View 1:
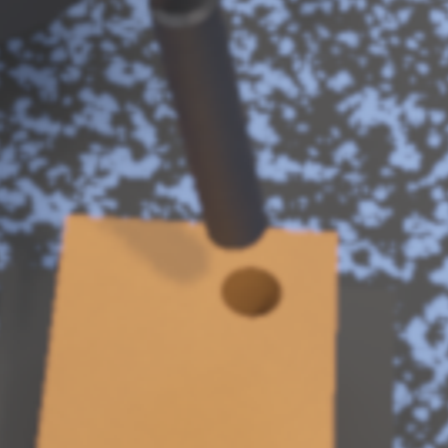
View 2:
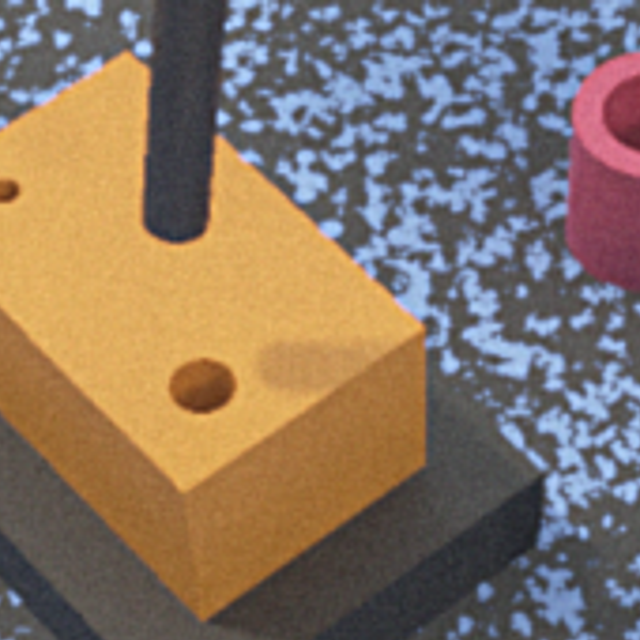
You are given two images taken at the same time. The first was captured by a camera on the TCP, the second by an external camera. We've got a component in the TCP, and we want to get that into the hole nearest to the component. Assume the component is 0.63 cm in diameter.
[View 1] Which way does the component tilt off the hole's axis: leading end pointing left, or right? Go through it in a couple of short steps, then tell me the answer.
Leading end at [237, 228]
30 mm back along its center line: [188, 23]
If it were straight, that would be at [255, 18]
The difference has a component of 65.9 px left
At about 11.59 px/mm, that's 65.9 / 11.59 = 5.7 mm
Its top leans asin(5.7 / 30) = 11° that way, so its leading end points right
Answer: right

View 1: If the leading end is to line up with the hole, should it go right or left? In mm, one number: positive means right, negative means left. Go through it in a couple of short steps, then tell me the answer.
Leading end at [237, 228], hole at [251, 292]
Gap along the axis ≈ 17.2 mm
Pushed straight in, it lands at [229, 326]
Its miss has a component of 18.9 px left
Scale that way ≈ 9.36 px/mm
Offset = 18.9 / 9.36 = 2.0 mm
Answer: 2.0

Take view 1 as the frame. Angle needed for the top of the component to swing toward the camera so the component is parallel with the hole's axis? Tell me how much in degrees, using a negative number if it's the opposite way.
-1

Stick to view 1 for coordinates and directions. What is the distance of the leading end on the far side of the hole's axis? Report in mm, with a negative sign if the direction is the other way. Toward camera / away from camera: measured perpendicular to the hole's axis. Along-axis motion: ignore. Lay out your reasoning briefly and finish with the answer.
View 1: leading end at [237, 228], hole at [251, 292]
View 2: leading end at [174, 225], hole at [202, 386]
Let g be the gap along the axis, d the offset away from view 1's camera, and s the offset to the right in view 1
s ≈ -2.0 mm
In view 1 it looks 6.0 mm out along the axis: 0.58 g + 0.82 d + 0.01 s = 6.0
In view 2 it looks 14.6 mm out along the axis: 0.61 g - 0.68 d - 0.41 s = 14.6
Solving: g = 17.2 mm, d = -4.8 mm
Answer: -4.8
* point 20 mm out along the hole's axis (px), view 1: [263, 175]
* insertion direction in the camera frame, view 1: [0.00, 0.55, 0.84]
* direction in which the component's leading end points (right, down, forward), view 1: [0.19, 0.53, 0.82]
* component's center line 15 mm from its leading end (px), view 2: [184, 93]
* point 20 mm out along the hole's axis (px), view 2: [185, 248]
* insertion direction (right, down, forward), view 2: [0.02, 0.45, 0.90]
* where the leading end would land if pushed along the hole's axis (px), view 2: [190, 345]

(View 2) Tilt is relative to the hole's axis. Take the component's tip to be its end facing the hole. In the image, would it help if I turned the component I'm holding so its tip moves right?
Yes

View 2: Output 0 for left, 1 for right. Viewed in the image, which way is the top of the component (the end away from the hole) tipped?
1
